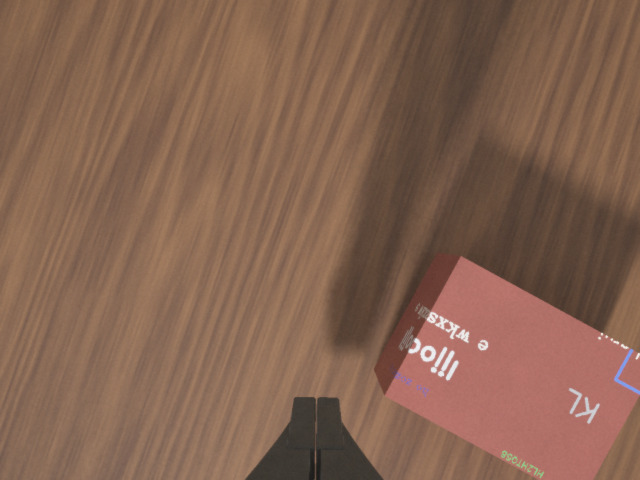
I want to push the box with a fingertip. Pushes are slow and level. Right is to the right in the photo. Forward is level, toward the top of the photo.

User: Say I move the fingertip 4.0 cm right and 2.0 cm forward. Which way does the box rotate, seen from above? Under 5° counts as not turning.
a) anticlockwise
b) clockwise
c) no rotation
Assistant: b
